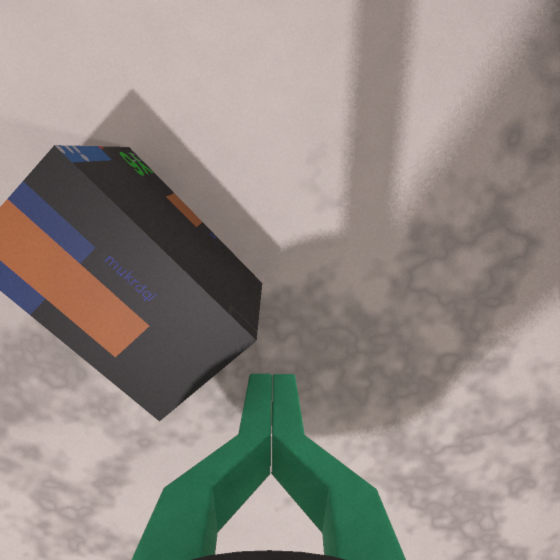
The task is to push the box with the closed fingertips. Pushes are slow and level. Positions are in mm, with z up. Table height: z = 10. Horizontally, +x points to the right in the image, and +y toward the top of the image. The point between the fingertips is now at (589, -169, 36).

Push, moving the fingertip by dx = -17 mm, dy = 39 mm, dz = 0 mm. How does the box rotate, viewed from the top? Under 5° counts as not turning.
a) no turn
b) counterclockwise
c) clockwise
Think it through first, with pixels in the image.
The push goes from (272, 395) to (221, 299).
In the image, it goes mostly up.
The center of mass is at (143, 272).
The push's line passes right of the center of mass.
Pushing up, right of the center of mass, turns it counterclockwise.
Answer: b

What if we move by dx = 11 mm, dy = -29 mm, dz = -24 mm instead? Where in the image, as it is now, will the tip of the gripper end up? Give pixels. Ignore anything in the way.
(297, 417)

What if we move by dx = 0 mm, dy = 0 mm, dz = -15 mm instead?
(272, 373)

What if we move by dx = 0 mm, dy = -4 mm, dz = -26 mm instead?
(272, 367)

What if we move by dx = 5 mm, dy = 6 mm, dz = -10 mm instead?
(284, 368)

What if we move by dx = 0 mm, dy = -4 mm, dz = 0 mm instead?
(271, 404)

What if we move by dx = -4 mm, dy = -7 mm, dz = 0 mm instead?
(262, 411)
